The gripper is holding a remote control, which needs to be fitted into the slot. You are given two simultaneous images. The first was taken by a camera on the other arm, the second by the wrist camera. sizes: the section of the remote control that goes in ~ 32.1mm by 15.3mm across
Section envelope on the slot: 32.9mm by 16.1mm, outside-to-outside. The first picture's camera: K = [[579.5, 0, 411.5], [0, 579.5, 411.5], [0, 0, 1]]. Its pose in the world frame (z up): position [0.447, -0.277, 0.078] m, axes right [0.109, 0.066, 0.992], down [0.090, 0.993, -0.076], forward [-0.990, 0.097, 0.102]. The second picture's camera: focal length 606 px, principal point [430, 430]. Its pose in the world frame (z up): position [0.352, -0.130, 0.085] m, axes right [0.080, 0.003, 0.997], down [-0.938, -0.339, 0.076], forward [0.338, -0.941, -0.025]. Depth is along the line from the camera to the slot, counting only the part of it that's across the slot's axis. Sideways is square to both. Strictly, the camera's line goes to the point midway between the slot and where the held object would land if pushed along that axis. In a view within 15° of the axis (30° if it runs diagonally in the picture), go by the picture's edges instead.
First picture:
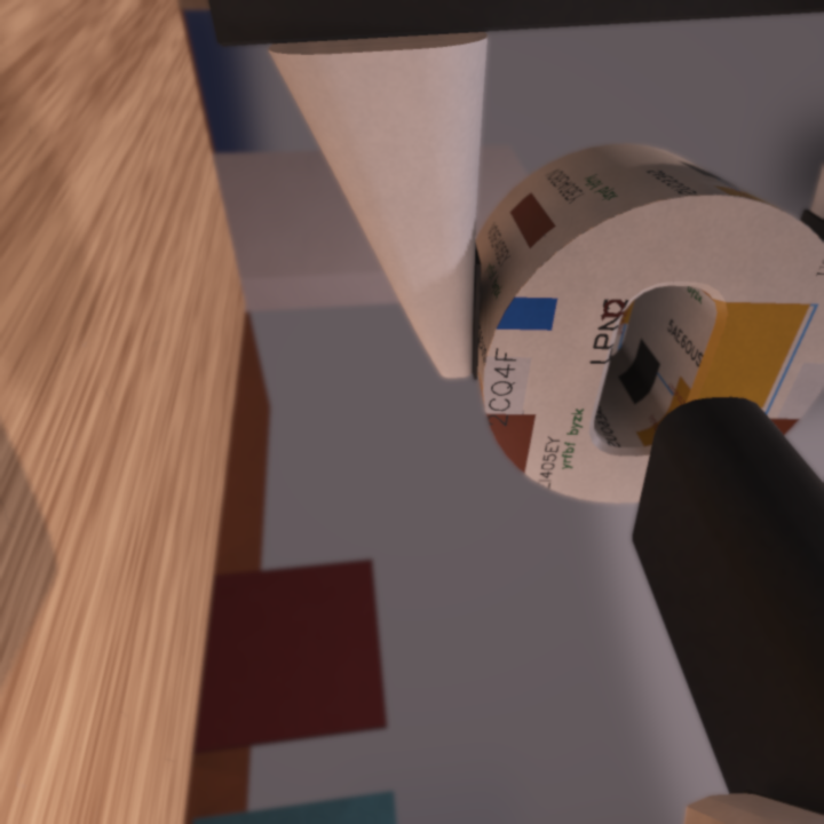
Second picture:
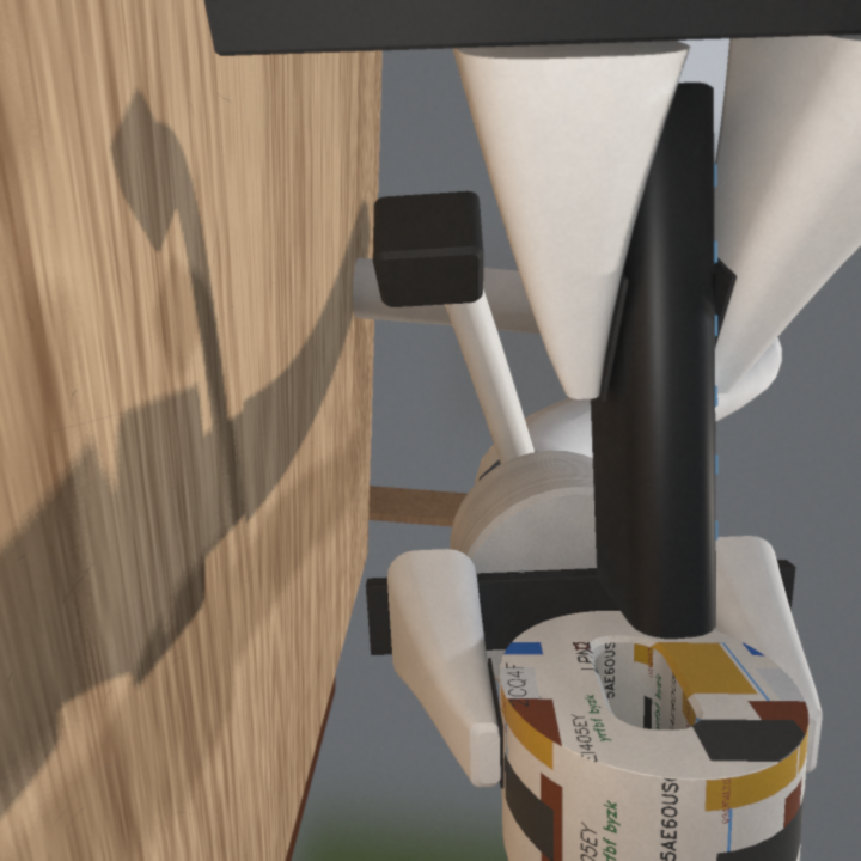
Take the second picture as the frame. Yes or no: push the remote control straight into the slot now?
No. Swing the remote control's rear end 2° right, pivoting on its tip. Roll it 5° clockwise, as seen from its rear end. Move the remote control 2 mm left and 6 mm farther from the camera. Then slide it straight in.

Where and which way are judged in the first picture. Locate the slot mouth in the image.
[653, 377]

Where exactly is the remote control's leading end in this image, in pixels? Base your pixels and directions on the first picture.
[692, 484]

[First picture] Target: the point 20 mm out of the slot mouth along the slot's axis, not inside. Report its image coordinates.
[703, 448]

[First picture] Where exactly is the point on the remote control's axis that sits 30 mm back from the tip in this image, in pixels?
[795, 668]

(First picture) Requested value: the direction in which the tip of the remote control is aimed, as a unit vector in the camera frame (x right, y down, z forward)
[0.02, -0.57, 0.82]

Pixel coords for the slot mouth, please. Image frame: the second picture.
[639, 676]

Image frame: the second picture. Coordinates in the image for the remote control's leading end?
[650, 599]

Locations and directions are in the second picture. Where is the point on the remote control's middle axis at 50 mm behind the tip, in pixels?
[645, 346]

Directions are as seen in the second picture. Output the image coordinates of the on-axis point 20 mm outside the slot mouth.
[641, 588]

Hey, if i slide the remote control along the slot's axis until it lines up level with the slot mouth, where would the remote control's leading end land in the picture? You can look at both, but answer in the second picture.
[648, 694]

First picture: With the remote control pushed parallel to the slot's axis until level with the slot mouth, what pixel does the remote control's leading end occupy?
[645, 407]
